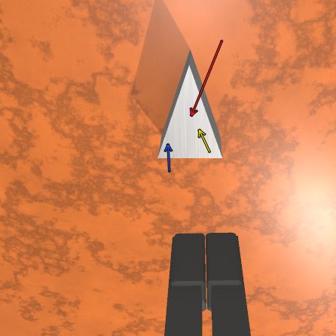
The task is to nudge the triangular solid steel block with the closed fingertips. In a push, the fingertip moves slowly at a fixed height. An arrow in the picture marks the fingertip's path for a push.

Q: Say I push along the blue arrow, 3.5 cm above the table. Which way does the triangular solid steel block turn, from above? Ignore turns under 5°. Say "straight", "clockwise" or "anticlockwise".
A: clockwise

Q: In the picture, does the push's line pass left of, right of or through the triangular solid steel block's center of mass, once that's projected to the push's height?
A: Left of it

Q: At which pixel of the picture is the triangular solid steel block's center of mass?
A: (190, 119)

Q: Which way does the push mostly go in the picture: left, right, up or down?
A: up

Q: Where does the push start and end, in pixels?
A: From (169, 171) to (167, 144)
